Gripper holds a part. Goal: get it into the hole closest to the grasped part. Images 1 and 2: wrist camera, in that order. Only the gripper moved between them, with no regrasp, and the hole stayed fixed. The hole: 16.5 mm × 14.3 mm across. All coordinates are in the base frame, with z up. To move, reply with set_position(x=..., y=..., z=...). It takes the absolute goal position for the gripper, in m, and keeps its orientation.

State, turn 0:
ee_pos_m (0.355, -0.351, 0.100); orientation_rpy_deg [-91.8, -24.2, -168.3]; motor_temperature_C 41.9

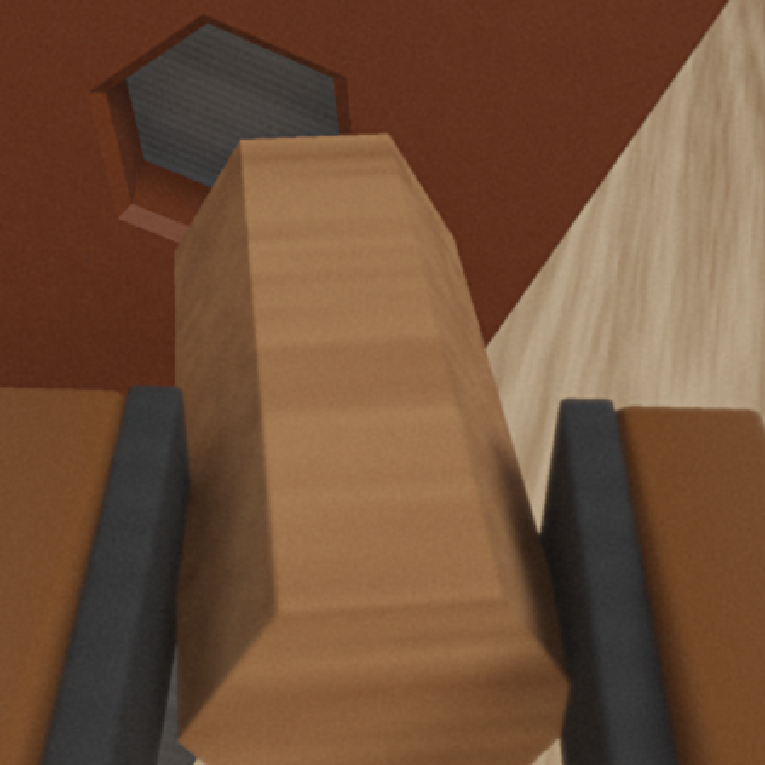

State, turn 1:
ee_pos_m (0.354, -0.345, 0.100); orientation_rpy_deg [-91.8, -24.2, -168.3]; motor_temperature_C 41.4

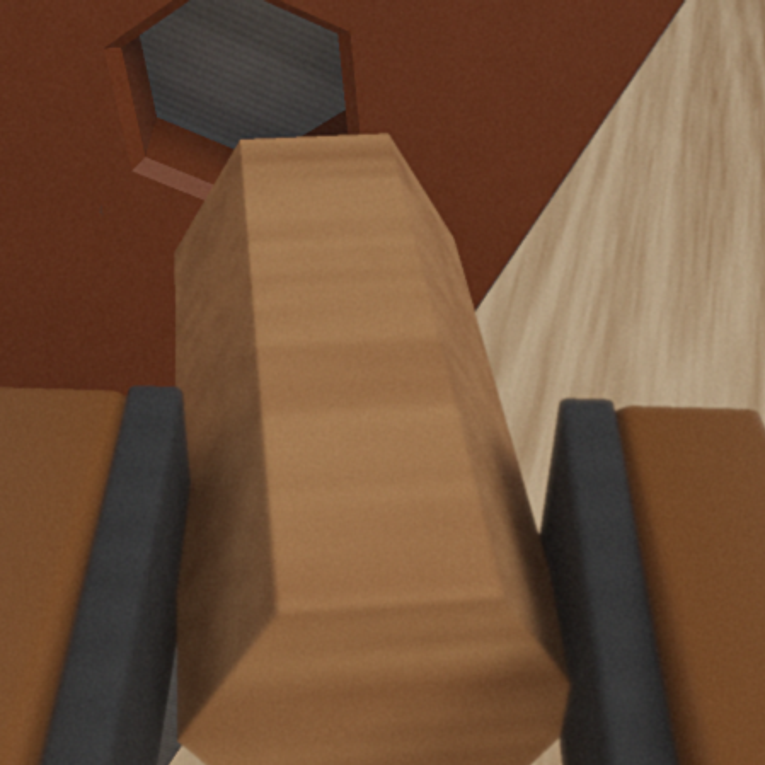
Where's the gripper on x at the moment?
0.354 m
